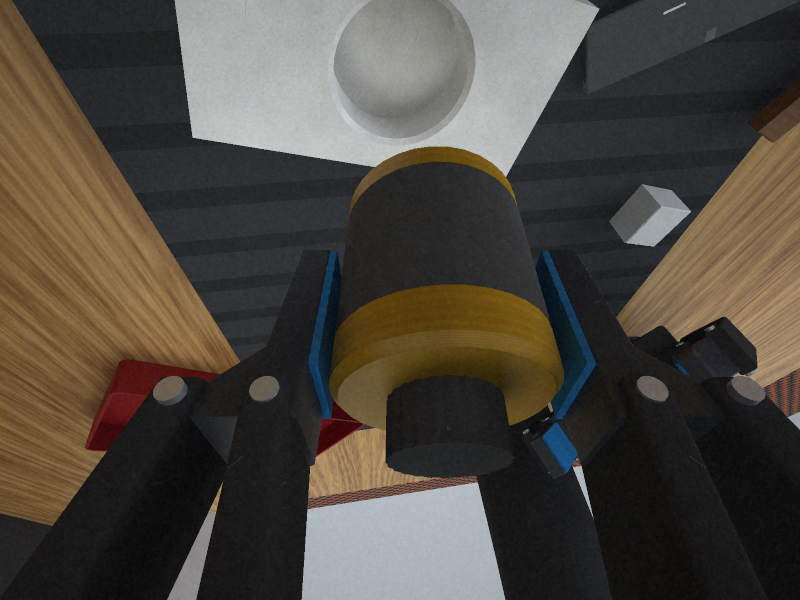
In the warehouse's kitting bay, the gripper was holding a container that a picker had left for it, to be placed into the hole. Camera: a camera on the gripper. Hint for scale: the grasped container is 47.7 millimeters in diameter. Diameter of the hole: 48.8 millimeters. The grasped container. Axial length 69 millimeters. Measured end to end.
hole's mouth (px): x=402, y=77
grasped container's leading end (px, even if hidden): x=431, y=216
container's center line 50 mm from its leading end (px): x=442, y=370
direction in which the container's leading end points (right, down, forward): [0.00, -0.79, 0.61]
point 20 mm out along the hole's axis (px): x=412, y=104
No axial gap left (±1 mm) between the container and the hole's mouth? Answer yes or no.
no
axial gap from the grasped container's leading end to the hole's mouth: 59 mm
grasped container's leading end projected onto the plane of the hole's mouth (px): x=400, y=116
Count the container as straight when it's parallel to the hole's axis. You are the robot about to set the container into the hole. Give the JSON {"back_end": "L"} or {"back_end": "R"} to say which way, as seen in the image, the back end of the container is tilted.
{"back_end": "L"}
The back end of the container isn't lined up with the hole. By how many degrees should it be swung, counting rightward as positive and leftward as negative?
+8°
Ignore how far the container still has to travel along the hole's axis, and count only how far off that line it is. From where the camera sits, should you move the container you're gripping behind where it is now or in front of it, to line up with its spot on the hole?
In front
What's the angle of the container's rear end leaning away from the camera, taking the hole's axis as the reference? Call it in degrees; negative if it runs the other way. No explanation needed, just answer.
-3
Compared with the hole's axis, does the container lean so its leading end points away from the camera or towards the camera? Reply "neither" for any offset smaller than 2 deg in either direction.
away
